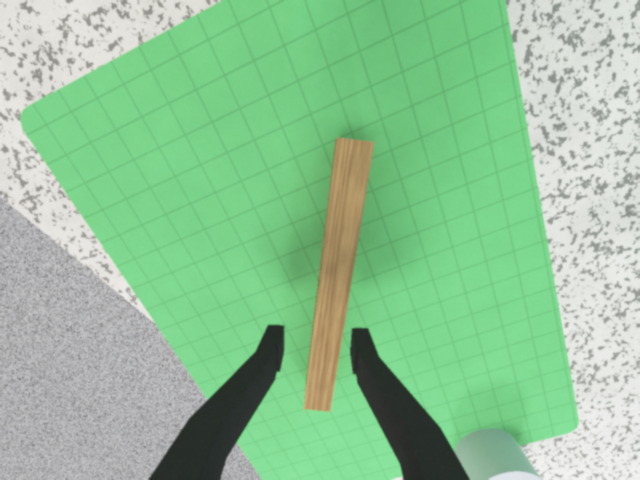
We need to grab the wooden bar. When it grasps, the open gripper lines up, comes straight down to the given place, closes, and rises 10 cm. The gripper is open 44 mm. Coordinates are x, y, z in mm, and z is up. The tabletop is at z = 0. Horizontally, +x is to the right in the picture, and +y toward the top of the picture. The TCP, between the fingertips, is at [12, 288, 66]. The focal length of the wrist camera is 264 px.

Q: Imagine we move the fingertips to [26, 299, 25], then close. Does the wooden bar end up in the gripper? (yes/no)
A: yes
